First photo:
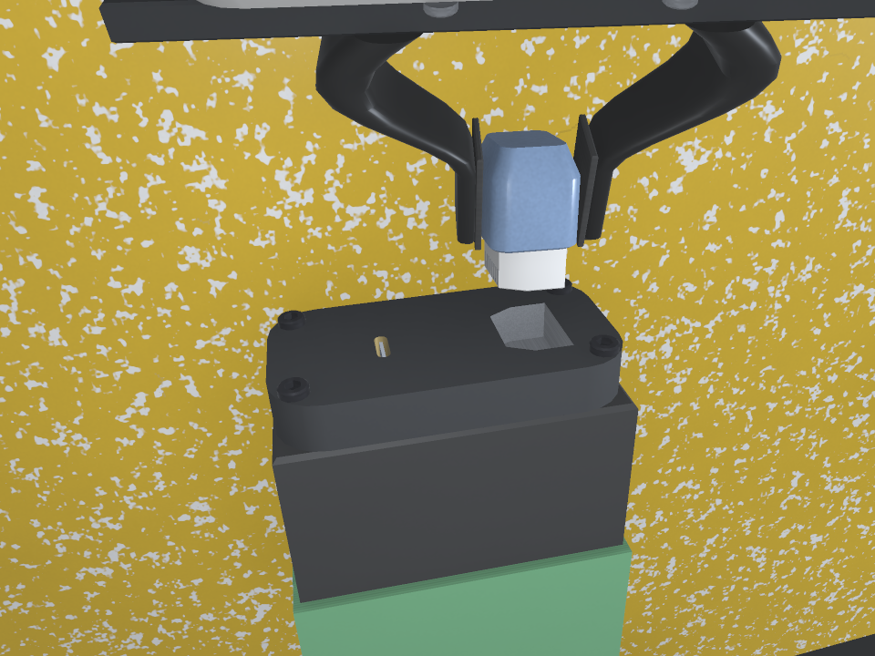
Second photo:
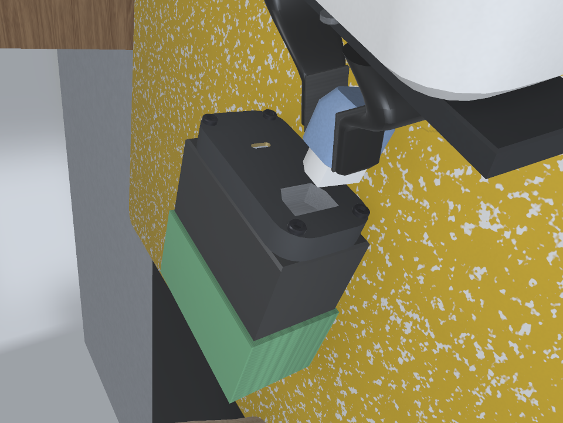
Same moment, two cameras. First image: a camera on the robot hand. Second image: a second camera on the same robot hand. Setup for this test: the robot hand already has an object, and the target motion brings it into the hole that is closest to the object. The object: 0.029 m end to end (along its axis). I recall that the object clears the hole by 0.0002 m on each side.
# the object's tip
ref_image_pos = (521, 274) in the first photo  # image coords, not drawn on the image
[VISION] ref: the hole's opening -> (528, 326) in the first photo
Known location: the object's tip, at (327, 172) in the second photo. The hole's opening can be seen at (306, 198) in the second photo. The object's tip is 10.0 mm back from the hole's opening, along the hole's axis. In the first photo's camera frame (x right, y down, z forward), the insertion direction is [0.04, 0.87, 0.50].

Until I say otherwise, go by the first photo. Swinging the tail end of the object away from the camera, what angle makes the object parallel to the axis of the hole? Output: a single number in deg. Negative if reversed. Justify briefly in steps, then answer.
If it were straight, the object would be seen about 64° from end-on
It's seen about 69° from end-on
Its tail end leans 69 - 64 = 5° away from the camera, so its tip points toward the camera
So: -5
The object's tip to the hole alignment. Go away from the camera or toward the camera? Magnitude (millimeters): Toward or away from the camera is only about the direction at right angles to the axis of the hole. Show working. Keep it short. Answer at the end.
The first photo: tip at (521, 274), hole at (528, 326)
The second photo: tip at (327, 172), hole at (306, 198)
Let g be the gap along the axis, d the offset away from the first photo's camera, and s the offset to the right in the first photo
s ≈ -1.8 mm
In the first photo it looks 11.3 mm out along the axis: 0.87 g + 0.5 d = 11.3
In the second photo it looks 3.6 mm across the axis (right is positive): 0.86 d + 0.51 s = 3.6
Solving: g = 10.0 mm, d = 5.3 mm
So: toward, 5.3 mm
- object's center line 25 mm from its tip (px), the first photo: (524, 160)
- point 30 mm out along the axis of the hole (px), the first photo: (531, 195)
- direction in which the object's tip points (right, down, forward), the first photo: [0.02, 0.90, 0.43]
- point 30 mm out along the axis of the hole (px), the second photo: (335, 124)
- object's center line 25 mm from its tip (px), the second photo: (359, 110)
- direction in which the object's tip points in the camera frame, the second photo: [-0.34, 0.72, 0.60]
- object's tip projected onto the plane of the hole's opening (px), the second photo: (318, 195)
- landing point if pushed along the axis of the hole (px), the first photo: (520, 315)
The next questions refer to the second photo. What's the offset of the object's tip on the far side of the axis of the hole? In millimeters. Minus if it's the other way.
4.3
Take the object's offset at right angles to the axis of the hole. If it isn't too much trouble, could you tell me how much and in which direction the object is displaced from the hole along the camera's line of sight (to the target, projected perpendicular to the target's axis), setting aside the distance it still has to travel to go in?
4.3 mm away from the camera
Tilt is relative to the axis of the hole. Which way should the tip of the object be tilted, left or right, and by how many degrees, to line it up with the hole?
Right, 4 degrees
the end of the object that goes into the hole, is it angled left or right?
left
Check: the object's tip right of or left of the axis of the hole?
right
